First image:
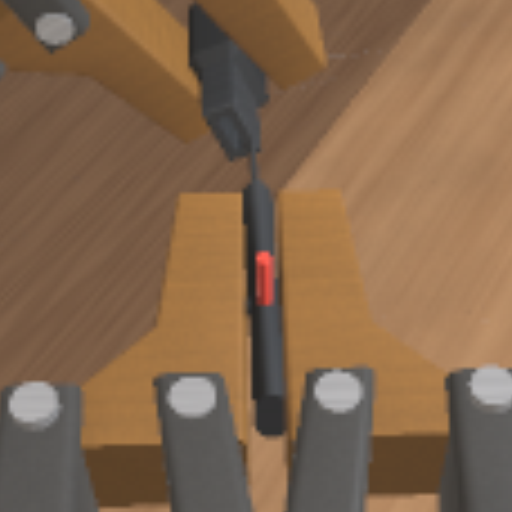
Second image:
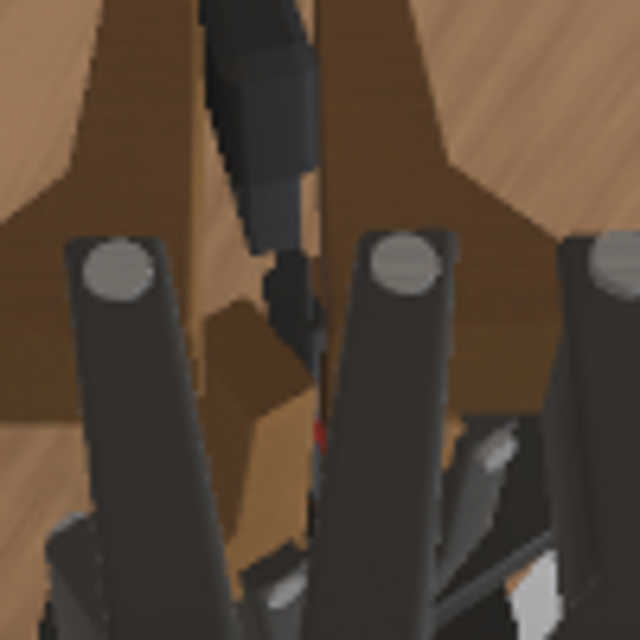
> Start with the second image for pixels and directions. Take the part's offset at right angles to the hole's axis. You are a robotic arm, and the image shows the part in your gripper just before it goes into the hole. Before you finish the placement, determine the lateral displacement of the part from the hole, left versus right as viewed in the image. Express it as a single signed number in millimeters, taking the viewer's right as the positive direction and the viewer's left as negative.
+2.4 mm

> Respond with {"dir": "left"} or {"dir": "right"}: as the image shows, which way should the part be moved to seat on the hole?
{"dir": "left"}

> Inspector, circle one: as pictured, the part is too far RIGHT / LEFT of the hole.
Right
